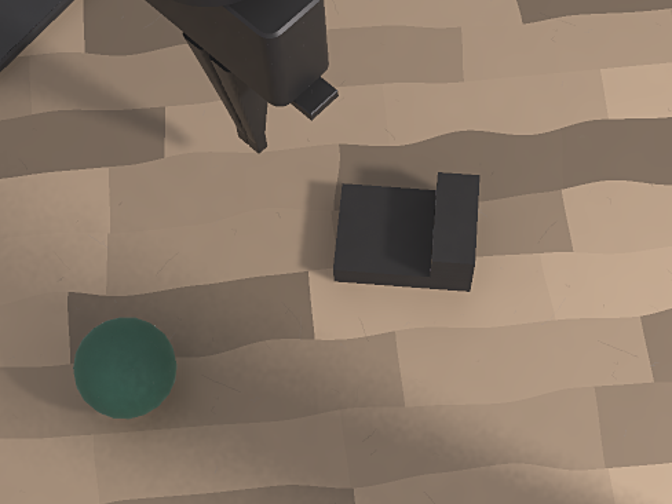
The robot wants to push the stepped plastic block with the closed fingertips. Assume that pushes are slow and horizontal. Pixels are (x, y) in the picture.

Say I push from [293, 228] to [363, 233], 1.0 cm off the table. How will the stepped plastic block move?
It slides along with almost no turn.
